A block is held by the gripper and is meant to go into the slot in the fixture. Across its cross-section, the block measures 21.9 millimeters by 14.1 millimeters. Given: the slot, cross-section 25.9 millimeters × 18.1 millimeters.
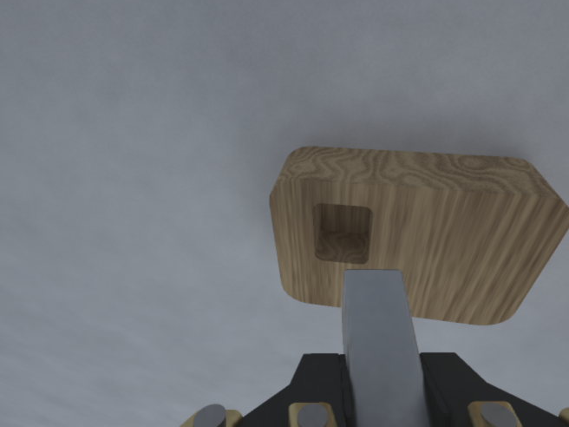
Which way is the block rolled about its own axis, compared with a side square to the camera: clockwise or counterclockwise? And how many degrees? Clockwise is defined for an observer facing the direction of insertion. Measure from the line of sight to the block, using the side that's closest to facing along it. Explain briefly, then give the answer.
Across its tip, its midline runs from (344, 288) to (393, 288)
Square to the camera, that would run from (344, 289) to (393, 286)
So it's rolled about 8° clockwise
=> 8 degrees clockwise
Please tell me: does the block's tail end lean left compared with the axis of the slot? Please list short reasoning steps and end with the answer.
Tip at (368, 288)
20 mm back along its center line: (379, 379)
If it were straight, that would be at (368, 373)
The difference has a component of 12.1 px right
At about 4.82 px/mm, that's 12.1 / 4.82 = 2.5 mm
Its tail end leans asin(2.5 / 20) = 7° that way, so its tip points left
=> No
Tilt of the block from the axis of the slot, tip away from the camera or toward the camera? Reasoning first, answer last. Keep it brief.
If it were straight, the block would be seen about 56° from end-on
It's seen about 66° from end-on
Its tail end leans 66 - 56 = 10° away from the camera, so its tip points toward the camera
=> Toward
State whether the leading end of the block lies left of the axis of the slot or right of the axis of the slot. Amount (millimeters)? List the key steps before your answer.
Tip at (368, 288), slot at (341, 235)
Gap along the axis ≈ 16.8 mm
Pushed straight in, it lands at (369, 240)
Its miss has a component of 27.4 px right
Scale that way ≈ 3.2 px/mm
Offset = 27.4 / 3.2 = 8.6 mm
=> 8.6 mm right
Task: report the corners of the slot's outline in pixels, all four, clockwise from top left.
(312, 202), (374, 207), (367, 265), (314, 259)
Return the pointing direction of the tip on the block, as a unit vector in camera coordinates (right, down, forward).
[0.01, -0.68, 0.73]
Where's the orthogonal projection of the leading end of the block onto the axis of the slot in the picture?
(336, 282)
